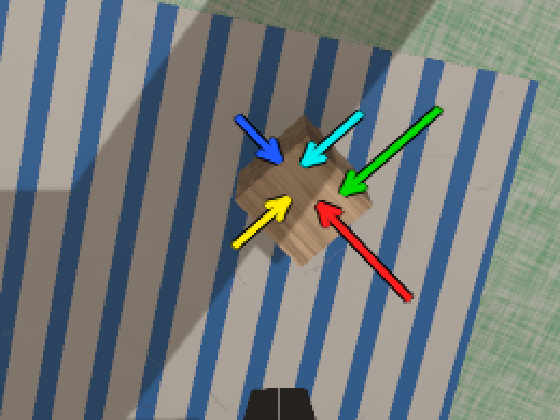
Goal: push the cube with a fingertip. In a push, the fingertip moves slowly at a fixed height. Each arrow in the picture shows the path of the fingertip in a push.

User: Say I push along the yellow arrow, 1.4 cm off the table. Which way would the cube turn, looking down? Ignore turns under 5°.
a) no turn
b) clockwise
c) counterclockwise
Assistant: a
